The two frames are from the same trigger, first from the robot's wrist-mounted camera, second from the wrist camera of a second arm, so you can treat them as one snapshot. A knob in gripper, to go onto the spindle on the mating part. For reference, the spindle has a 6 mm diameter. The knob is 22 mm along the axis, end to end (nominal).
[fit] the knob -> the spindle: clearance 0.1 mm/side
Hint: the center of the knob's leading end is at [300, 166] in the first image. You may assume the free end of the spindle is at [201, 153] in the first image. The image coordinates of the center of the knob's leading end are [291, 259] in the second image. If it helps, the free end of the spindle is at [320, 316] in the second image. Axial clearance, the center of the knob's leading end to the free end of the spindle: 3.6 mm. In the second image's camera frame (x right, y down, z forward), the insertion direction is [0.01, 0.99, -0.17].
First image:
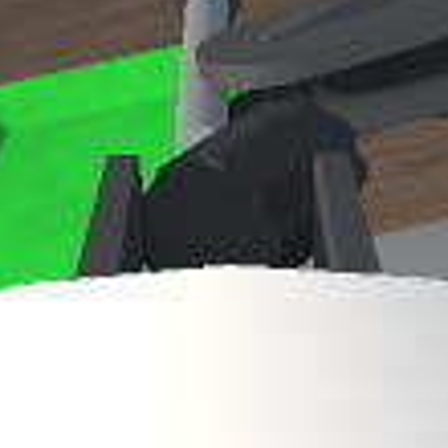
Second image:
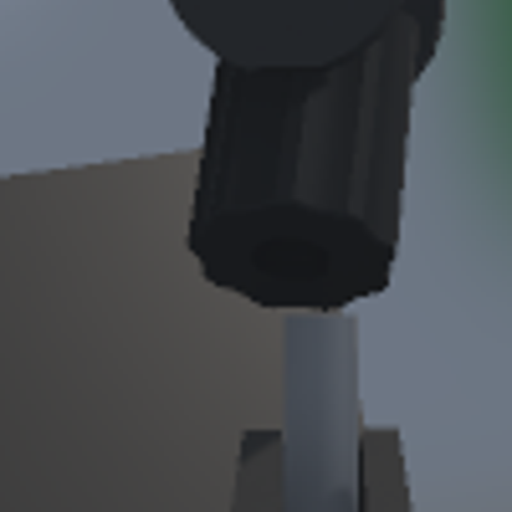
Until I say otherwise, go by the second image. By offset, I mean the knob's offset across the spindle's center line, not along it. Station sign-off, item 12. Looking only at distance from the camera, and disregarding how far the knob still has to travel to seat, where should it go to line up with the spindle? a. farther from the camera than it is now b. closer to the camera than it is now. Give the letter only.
a

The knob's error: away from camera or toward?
Toward the camera.

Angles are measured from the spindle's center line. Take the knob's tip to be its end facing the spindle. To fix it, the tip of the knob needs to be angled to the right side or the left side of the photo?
It needs to be angled to the right side.

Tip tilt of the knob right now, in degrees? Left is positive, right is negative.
+6°

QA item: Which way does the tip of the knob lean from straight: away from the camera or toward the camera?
The tip leans 26° toward the camera.
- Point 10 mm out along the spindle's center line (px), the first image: [200, 187]
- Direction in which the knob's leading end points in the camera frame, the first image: [0.42, -0.15, 0.90]
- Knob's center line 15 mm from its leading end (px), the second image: [312, 100]
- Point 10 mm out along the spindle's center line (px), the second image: [320, 193]
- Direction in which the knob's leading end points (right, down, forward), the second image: [-0.08, 0.81, -0.59]
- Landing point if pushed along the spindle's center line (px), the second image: [291, 307]
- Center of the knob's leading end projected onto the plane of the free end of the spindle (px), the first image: [298, 154]

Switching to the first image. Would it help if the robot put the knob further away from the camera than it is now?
No
